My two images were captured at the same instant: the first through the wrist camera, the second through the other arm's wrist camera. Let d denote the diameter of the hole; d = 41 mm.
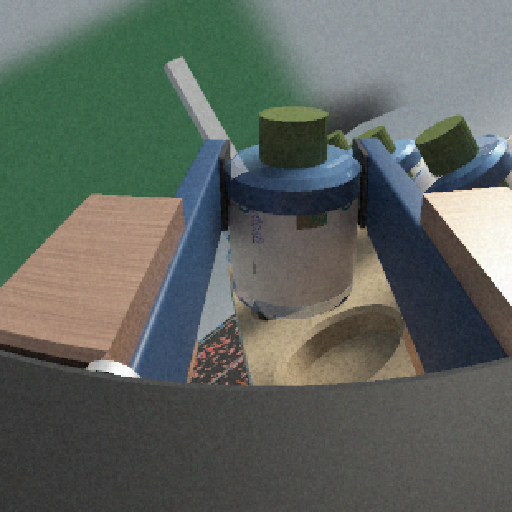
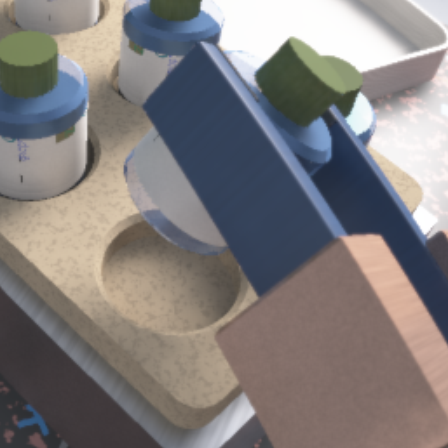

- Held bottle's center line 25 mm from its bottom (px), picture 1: (293,212)
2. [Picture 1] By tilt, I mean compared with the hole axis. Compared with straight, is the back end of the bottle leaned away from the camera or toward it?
Toward the camera
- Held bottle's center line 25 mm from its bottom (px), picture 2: (238,141)
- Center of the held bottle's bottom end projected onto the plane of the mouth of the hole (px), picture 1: (333,346)
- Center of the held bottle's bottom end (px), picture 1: (292,286)
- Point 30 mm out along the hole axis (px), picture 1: (287,277)
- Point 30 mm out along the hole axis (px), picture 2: (186,199)
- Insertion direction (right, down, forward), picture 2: [-0.05, 0.53, 0.85]
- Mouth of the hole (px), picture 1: (336,350)
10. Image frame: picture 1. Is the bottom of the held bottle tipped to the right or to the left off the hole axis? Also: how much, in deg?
26° left
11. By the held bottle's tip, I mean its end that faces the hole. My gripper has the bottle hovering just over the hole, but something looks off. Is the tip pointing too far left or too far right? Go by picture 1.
Too far left.
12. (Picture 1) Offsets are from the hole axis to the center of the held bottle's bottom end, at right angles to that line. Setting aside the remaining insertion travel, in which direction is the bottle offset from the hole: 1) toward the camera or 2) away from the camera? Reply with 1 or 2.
2
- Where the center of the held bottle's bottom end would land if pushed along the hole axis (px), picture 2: (164,261)
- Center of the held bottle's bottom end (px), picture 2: (175,204)
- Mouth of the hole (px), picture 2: (172,267)
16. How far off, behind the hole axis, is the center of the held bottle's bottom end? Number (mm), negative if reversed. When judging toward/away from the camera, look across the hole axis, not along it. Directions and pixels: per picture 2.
1.7
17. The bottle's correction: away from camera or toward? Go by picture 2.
Toward the camera.
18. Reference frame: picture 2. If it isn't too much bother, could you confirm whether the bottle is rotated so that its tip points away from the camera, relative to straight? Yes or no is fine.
No
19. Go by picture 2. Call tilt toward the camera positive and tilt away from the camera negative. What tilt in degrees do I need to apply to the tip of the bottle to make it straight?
-13°
